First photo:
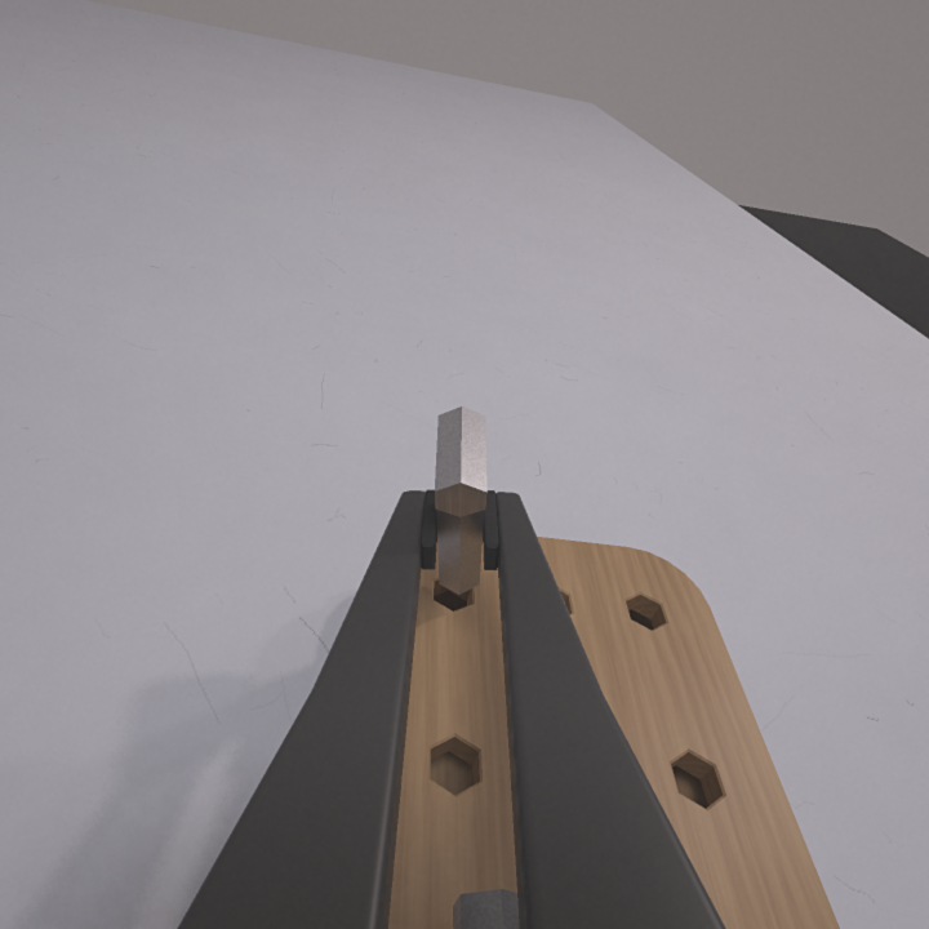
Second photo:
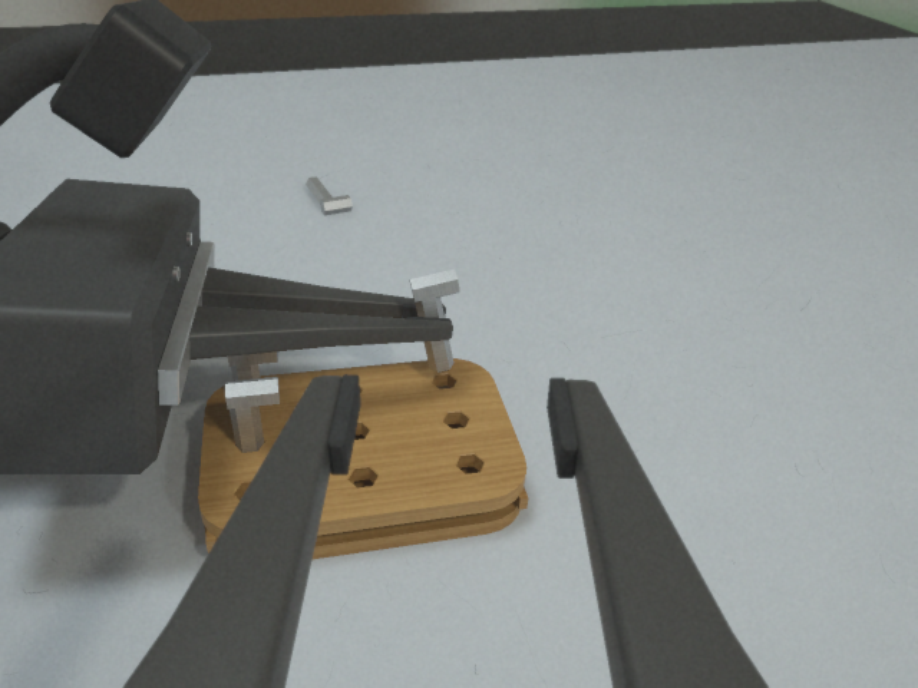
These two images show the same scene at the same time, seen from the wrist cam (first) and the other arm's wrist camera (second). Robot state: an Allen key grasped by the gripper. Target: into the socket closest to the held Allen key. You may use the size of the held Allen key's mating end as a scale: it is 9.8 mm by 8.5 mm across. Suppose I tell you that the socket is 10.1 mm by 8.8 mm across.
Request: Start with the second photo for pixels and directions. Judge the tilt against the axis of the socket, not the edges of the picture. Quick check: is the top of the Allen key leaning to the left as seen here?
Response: Yes.
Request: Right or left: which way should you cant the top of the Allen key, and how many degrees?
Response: Right, 13 degrees
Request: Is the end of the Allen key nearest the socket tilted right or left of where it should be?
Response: right
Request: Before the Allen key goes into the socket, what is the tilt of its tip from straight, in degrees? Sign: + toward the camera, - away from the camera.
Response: +8°
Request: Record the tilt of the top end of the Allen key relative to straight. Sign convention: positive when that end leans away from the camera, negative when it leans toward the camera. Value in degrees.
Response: 8°
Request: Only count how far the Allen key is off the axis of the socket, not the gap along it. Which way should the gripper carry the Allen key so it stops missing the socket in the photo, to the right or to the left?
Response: It should carry it to the right.
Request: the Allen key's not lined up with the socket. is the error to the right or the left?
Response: to the left
